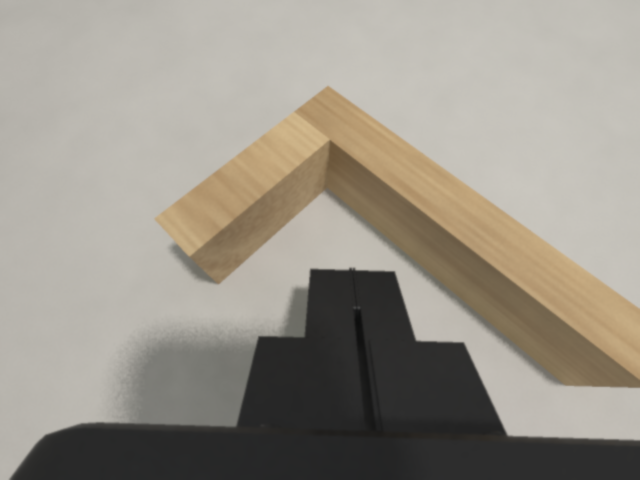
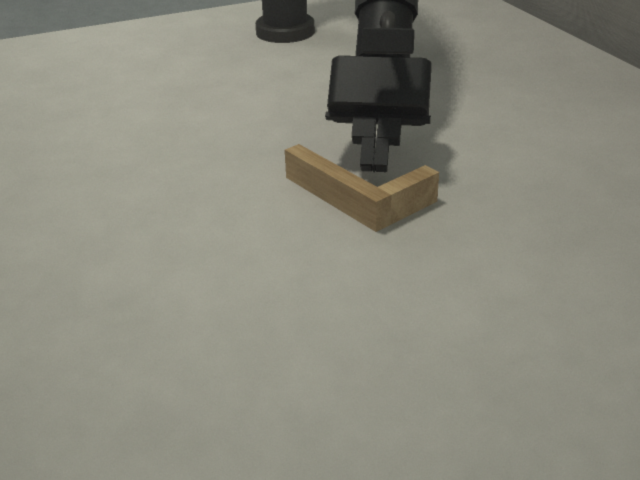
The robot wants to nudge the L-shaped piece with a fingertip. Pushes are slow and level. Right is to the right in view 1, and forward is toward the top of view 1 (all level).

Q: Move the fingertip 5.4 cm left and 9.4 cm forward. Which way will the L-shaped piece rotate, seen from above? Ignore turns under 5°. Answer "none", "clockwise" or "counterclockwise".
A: clockwise

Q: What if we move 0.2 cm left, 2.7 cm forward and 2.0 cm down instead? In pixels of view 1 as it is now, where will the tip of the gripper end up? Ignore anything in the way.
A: (339, 237)

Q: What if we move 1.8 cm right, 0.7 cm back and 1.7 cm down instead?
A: (395, 317)

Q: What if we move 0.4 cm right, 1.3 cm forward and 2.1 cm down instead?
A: (354, 269)
